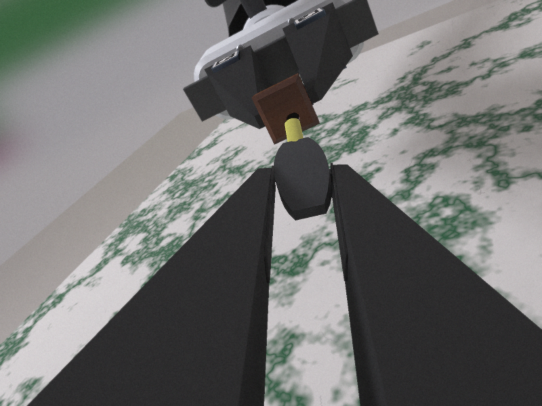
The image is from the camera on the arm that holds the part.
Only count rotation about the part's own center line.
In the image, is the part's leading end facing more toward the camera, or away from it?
away
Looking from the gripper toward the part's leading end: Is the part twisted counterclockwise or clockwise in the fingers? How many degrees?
counterclockwise, 10°
